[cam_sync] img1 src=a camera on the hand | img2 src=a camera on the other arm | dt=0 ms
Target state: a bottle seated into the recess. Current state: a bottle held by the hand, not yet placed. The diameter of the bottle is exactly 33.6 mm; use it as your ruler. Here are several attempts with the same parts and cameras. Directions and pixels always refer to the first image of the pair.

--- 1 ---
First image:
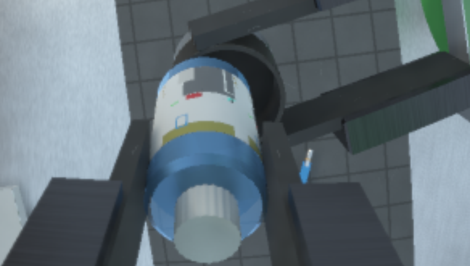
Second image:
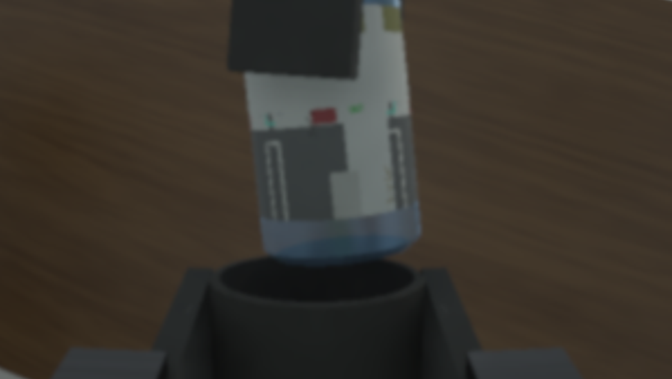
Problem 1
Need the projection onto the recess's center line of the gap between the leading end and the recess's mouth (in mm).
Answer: 4

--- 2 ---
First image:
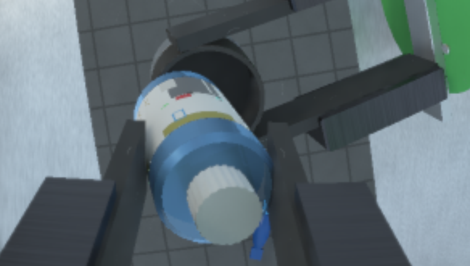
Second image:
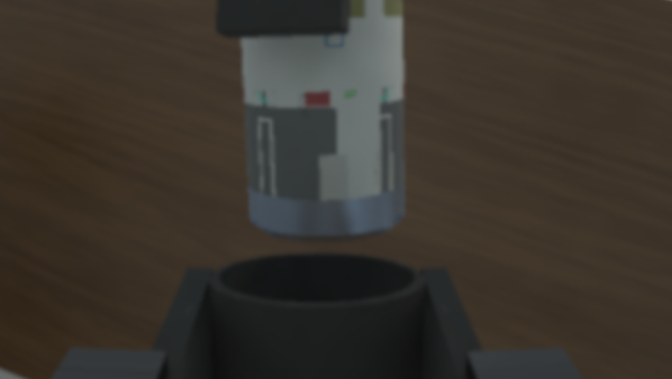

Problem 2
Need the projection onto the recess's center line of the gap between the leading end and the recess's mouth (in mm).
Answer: 9

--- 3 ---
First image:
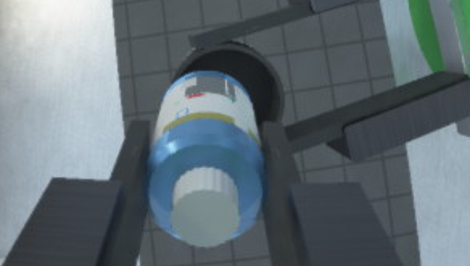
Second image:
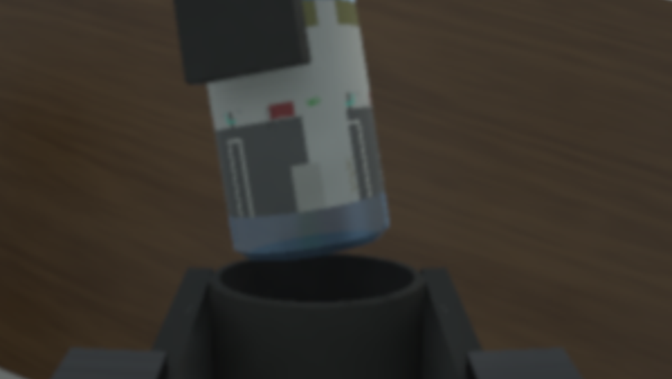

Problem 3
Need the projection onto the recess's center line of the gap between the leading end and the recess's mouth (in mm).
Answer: 5

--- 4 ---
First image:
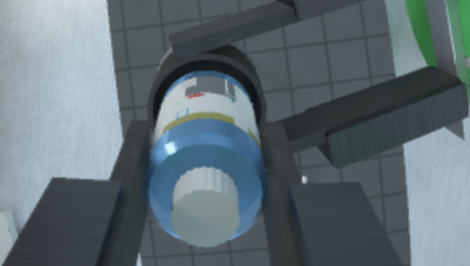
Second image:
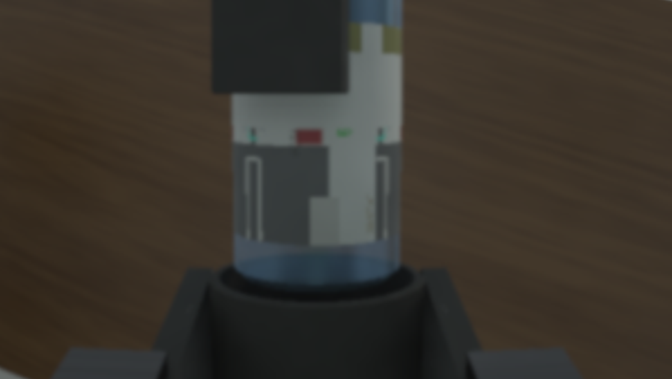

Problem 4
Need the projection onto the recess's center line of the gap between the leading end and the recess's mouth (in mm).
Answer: 1
